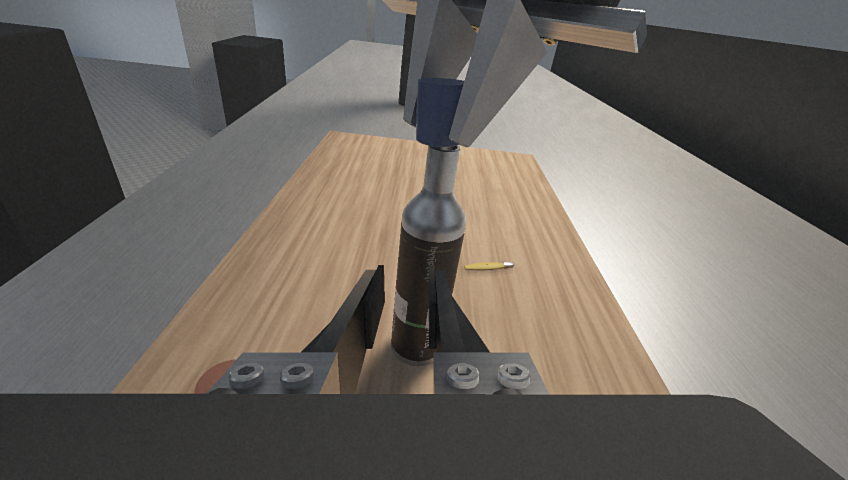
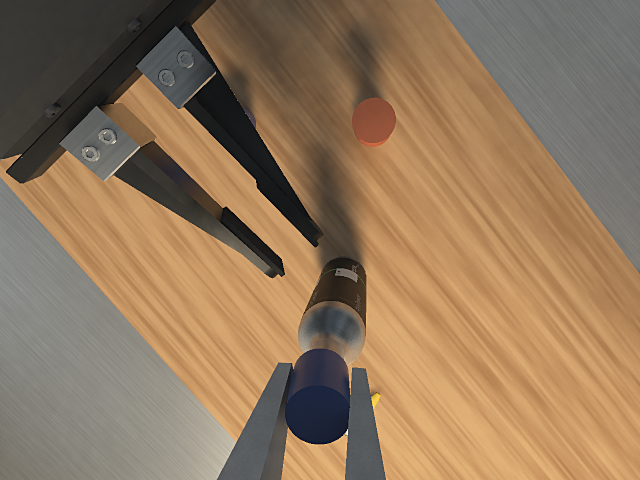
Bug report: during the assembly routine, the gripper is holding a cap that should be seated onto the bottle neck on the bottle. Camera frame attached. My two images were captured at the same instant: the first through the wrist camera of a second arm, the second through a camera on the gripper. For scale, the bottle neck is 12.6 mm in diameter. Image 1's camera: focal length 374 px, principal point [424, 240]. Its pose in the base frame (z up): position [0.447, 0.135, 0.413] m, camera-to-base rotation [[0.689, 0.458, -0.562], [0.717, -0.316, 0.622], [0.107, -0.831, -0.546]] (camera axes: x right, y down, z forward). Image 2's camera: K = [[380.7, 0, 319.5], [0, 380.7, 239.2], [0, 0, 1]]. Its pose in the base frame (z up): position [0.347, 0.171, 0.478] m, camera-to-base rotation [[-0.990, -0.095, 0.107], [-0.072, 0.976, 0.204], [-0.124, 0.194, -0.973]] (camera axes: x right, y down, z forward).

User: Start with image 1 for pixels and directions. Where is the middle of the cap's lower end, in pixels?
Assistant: [439, 140]
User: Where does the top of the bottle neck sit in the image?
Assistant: [444, 145]
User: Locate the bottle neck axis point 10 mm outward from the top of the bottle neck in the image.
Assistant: [448, 119]
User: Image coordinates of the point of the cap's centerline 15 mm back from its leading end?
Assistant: [441, 98]
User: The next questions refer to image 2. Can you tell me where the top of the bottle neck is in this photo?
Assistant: [322, 379]
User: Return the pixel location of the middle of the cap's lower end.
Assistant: [320, 373]
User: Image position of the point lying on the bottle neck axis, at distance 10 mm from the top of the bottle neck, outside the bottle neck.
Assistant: [318, 397]
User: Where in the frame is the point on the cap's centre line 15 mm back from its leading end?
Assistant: [319, 402]
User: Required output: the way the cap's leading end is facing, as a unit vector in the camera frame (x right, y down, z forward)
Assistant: [0.04, -0.20, 0.98]
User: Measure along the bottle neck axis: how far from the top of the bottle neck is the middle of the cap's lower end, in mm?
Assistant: 3 mm
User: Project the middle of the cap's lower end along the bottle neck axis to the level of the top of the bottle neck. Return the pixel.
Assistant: [321, 369]
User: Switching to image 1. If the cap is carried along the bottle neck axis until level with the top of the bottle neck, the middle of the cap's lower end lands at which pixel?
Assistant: [438, 147]
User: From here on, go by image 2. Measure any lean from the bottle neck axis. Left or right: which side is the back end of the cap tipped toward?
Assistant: Right
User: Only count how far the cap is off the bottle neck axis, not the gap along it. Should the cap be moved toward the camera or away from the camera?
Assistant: away from the camera
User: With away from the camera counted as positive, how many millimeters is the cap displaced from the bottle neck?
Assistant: -4 mm
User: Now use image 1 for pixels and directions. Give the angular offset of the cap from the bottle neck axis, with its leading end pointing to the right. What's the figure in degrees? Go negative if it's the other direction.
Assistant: 4
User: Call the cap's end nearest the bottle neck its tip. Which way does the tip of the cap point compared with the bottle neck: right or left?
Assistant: Right
